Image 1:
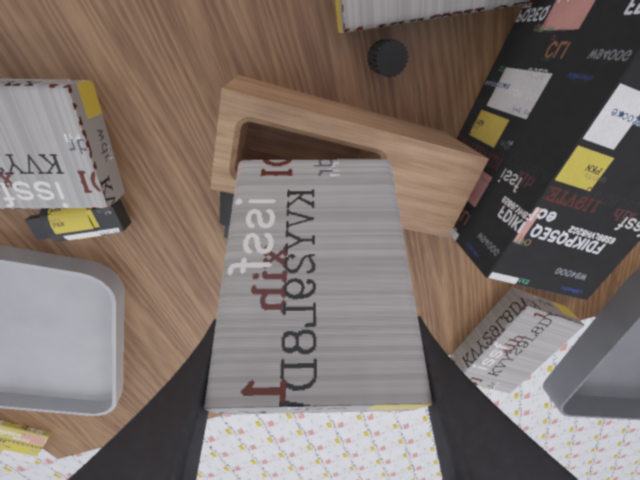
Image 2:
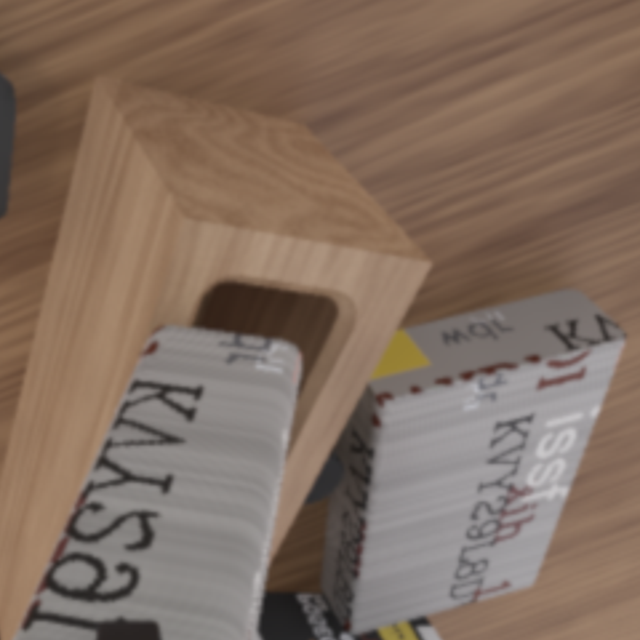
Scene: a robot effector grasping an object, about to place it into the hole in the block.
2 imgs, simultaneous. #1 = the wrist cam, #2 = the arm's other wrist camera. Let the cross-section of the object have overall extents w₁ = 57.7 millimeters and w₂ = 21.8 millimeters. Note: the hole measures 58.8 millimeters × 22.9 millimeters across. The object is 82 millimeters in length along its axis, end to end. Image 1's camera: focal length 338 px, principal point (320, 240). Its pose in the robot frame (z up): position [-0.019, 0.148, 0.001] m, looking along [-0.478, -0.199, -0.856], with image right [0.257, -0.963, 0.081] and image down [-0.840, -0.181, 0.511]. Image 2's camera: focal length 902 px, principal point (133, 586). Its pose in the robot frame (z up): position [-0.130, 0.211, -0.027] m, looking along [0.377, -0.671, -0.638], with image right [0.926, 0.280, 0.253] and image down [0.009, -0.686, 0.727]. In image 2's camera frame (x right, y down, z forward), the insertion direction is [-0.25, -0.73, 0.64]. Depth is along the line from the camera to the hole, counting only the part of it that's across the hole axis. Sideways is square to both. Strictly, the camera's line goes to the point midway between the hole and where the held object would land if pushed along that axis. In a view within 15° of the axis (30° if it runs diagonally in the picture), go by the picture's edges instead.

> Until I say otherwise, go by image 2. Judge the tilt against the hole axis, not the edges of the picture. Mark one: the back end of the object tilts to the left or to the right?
left
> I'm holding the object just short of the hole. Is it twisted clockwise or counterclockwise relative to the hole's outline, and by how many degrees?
Counterclockwise, 16 degrees.
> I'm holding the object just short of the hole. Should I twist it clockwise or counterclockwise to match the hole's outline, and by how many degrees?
Clockwise, 16 degrees.
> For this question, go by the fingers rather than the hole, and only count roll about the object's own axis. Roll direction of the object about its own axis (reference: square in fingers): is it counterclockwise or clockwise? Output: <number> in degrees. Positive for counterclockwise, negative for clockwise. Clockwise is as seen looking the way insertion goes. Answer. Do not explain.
-1
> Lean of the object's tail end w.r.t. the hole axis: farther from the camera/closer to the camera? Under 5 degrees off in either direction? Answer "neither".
Closer
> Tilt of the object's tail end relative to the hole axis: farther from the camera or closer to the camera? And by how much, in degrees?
Closer, 15 degrees
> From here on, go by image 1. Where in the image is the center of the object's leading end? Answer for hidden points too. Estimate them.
(315, 178)
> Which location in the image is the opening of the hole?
(309, 166)
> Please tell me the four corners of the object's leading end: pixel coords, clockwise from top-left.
(236, 159), (392, 158), (382, 195), (246, 196)
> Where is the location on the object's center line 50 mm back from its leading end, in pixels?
(316, 297)
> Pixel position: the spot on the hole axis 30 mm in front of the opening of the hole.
(314, 195)
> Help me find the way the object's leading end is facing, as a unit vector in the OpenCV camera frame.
[-0.02, -0.86, 0.51]
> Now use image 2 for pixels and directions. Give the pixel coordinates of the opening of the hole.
(215, 457)
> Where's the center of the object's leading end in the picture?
(209, 495)
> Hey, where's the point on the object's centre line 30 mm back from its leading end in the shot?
(171, 629)
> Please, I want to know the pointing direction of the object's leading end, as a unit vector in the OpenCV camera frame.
[0.23, -0.68, 0.69]
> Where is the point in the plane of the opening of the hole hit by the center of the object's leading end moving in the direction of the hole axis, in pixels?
(197, 468)
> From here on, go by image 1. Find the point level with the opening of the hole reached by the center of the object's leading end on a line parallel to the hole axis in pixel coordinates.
(313, 173)
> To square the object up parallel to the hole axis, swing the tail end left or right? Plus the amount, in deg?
Right, 7 degrees
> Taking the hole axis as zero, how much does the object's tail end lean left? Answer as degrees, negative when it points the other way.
+7
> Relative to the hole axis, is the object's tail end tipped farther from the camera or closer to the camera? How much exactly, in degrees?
Farther, 28 degrees
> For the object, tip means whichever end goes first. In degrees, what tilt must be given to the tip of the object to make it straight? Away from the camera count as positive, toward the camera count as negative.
+28°
